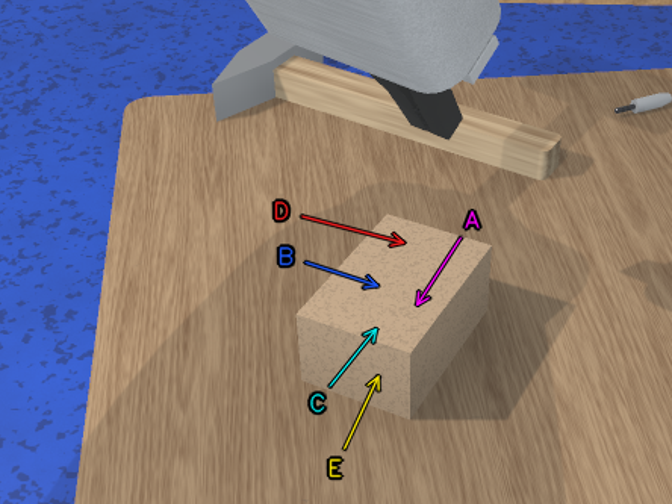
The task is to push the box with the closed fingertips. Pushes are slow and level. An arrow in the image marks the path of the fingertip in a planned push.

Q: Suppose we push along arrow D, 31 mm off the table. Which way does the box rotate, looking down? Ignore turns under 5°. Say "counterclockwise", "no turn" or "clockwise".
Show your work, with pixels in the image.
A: The push goes from [301, 216] to [403, 242].
In the image, it goes mostly right.
The center of mass is at [397, 312]. Projected to the push's height, it's at [397, 293].
The push's line passes above the center of mass.
Pushing right, above the center of mass, turns it clockwise.
Answer: clockwise
